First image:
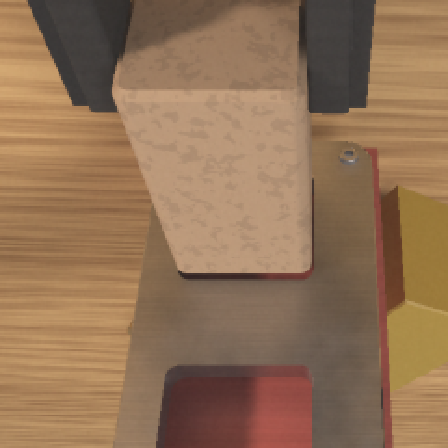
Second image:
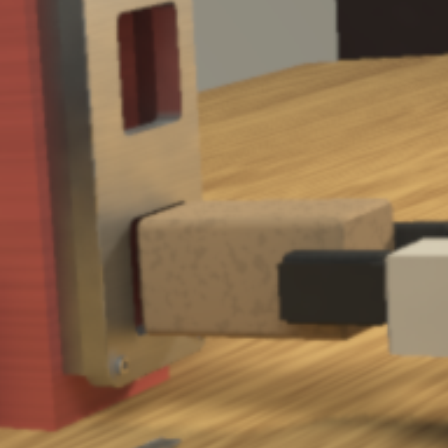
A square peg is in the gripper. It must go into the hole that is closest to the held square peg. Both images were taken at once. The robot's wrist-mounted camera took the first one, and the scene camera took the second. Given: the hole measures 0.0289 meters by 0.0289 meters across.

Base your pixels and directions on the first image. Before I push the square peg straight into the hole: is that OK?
Yes. It's lined up and straight, so guide it straight in.
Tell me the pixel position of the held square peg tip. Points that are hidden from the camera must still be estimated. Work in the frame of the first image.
(247, 220)
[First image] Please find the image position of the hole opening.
(249, 223)
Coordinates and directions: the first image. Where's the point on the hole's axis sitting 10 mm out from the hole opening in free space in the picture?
(244, 196)
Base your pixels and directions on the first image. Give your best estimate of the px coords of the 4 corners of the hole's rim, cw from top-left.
(190, 172), (314, 173), (313, 279), (176, 279)
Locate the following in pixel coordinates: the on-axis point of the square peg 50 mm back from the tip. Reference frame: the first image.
(215, 33)
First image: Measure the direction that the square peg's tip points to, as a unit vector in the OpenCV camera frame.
[-0.02, 0.49, 0.87]
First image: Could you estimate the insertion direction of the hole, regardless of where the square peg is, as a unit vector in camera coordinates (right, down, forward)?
[-0.02, 0.49, 0.87]
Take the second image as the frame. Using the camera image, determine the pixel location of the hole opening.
(161, 267)
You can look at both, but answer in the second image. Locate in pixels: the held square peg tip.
(167, 267)
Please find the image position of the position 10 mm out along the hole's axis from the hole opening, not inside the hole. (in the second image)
(199, 268)
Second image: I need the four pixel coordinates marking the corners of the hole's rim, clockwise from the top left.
(128, 219), (187, 198), (193, 313), (135, 338)
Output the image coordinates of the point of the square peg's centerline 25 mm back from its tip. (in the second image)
(263, 268)
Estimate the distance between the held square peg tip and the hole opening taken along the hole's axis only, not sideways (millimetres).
1.3 mm
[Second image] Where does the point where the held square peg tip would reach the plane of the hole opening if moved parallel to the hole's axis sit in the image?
(162, 267)
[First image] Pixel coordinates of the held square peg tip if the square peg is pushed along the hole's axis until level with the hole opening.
(248, 223)
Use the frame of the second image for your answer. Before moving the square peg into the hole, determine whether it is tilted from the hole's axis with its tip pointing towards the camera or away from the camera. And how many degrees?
0°
